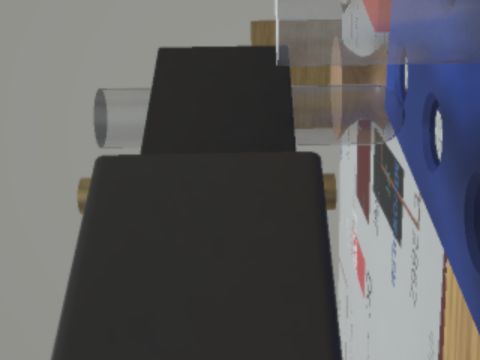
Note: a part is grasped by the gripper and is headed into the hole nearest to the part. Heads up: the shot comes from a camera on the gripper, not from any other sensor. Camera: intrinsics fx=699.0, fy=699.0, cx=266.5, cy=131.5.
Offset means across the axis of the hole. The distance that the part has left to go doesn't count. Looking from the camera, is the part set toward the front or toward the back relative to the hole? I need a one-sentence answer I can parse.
It is set toward the front.

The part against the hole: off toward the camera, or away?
toward the camera

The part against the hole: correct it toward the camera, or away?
away

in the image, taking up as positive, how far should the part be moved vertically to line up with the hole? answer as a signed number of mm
-3.8 mm

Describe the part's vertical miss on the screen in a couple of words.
Too far up
